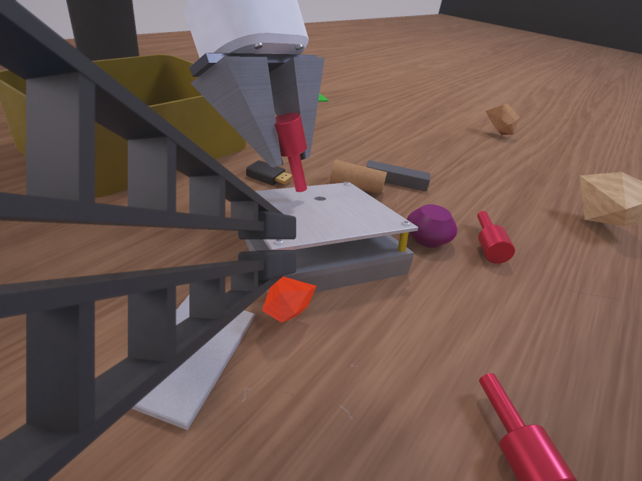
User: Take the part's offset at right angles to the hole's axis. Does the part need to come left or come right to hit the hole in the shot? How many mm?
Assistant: Right, 13.2 mm

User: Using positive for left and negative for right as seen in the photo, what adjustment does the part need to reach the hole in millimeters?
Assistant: -13.2 mm

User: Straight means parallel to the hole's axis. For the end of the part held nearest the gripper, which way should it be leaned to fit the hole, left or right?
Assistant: right

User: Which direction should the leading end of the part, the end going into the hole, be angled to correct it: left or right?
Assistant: left

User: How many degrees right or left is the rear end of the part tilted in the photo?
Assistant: 13° left.

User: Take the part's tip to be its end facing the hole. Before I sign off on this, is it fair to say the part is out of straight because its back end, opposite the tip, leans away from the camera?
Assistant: No

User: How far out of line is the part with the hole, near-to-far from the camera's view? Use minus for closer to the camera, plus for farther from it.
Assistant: -5.4 mm

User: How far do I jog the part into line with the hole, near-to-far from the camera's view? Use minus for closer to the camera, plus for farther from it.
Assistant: +5.4 mm
